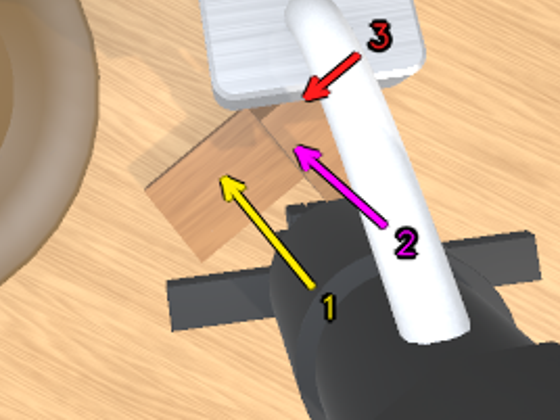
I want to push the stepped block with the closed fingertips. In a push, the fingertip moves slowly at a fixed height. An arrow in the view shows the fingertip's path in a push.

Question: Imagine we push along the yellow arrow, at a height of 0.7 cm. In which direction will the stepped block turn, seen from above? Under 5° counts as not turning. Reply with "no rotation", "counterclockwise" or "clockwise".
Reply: clockwise
